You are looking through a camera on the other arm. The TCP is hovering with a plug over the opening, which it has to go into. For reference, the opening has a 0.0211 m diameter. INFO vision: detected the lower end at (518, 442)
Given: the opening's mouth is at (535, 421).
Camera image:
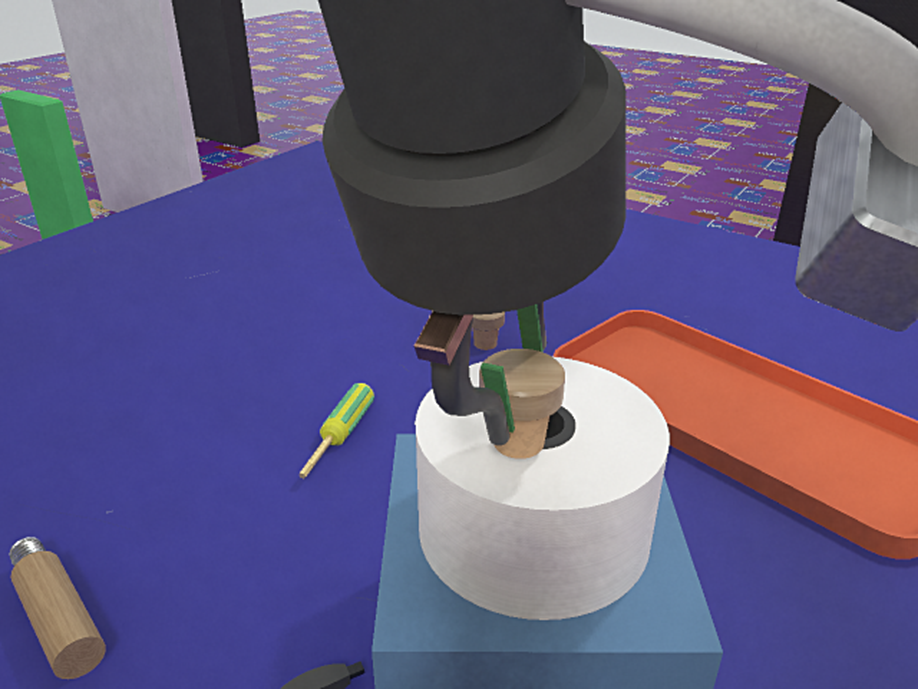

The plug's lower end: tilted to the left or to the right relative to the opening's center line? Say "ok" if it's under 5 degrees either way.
ok

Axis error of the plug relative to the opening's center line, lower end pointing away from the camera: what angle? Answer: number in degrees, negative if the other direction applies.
0

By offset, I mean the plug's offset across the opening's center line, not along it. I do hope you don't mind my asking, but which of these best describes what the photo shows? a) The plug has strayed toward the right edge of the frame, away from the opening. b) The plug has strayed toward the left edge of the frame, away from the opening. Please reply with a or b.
b

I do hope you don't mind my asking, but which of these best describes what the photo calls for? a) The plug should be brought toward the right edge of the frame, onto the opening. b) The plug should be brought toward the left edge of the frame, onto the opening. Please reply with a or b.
a

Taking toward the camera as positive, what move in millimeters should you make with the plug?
-15.1 mm

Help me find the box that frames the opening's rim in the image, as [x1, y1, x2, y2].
[507, 405, 564, 439]

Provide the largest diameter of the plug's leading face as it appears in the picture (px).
50

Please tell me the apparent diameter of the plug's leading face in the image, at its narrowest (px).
31

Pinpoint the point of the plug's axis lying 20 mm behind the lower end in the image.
(521, 395)

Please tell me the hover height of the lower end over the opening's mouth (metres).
0.0017

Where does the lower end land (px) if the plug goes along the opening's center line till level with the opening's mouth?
(518, 446)
